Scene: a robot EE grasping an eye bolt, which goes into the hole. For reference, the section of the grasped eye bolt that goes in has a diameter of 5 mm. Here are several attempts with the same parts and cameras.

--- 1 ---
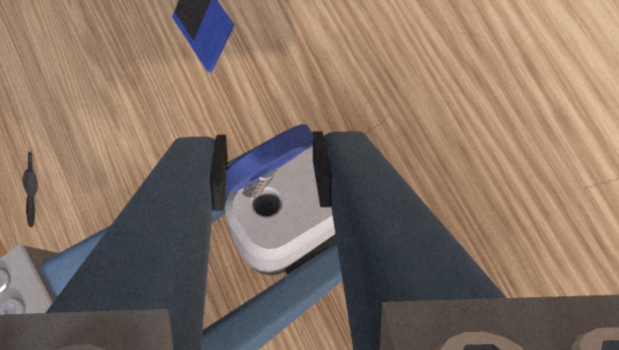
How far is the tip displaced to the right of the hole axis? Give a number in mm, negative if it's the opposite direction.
-3
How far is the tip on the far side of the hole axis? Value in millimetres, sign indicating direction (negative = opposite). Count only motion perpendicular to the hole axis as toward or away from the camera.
0
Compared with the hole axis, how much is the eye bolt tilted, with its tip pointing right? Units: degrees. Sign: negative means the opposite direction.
-7
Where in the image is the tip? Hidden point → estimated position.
[250, 186]

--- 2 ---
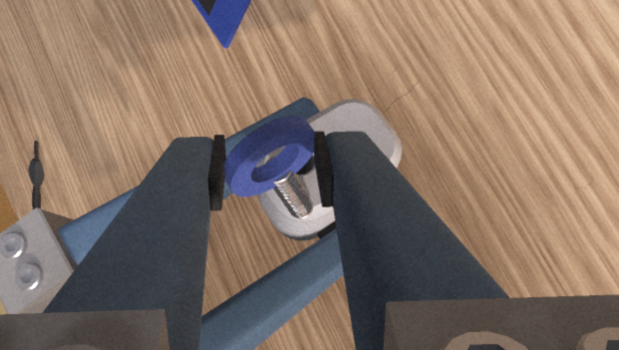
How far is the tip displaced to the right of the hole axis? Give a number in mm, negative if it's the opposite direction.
1
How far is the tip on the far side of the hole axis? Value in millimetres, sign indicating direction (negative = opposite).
-10
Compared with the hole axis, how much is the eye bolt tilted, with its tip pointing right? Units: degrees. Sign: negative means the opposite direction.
12
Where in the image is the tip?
[301, 207]

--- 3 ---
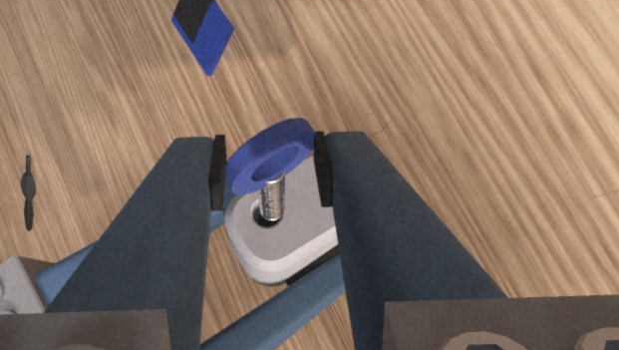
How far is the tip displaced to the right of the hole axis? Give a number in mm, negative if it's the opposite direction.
1
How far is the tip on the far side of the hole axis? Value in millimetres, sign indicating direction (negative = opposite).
-2
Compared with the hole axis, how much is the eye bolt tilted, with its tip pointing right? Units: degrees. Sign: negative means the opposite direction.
0
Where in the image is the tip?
[272, 208]

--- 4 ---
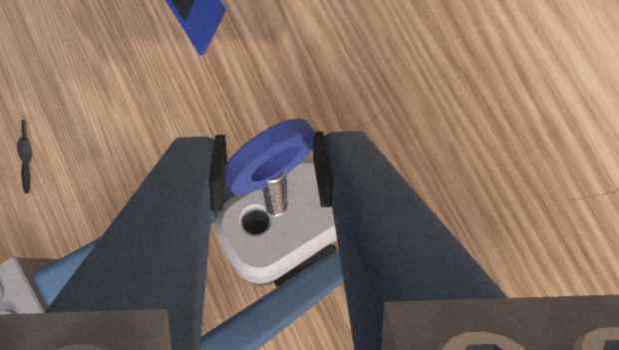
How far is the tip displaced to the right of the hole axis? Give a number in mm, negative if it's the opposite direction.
4
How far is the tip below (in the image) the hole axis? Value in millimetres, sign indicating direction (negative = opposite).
0
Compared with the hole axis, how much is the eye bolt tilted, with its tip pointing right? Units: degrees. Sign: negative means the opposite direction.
2
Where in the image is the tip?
[275, 204]

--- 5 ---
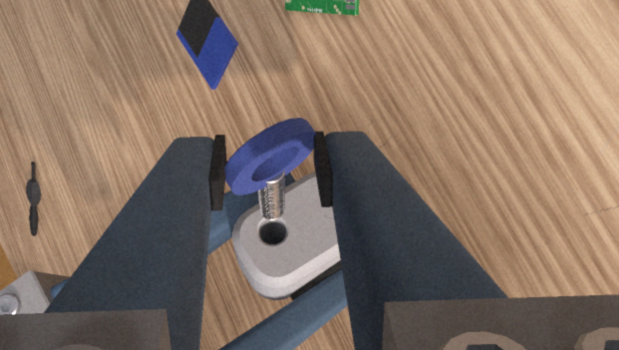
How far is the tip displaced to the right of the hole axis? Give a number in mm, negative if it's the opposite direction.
0
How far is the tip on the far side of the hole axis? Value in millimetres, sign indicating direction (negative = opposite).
0
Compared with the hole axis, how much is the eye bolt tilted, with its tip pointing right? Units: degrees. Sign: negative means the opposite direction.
0
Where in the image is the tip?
[271, 208]

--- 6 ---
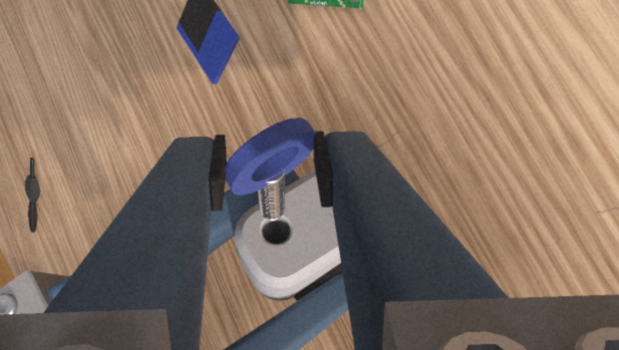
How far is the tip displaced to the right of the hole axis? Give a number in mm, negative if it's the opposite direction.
-1
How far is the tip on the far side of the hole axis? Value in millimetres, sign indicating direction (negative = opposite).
1
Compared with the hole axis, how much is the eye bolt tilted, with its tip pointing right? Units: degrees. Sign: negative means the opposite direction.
0
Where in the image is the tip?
[272, 208]
